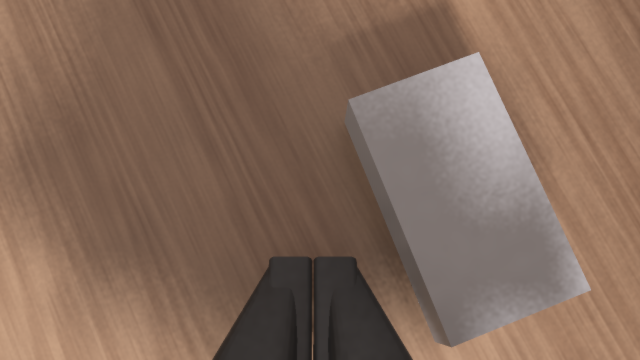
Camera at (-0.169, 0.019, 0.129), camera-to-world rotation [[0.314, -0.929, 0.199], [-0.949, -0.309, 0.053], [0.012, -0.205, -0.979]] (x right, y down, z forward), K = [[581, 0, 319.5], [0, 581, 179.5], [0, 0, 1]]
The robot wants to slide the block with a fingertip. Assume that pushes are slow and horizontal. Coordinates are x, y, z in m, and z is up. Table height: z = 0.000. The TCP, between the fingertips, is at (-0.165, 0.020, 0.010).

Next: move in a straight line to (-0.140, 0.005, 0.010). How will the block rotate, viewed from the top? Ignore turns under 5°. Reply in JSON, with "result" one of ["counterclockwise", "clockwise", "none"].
{"result": "clockwise"}

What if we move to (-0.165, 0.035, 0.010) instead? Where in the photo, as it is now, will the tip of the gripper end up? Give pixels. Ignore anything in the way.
(242, 256)
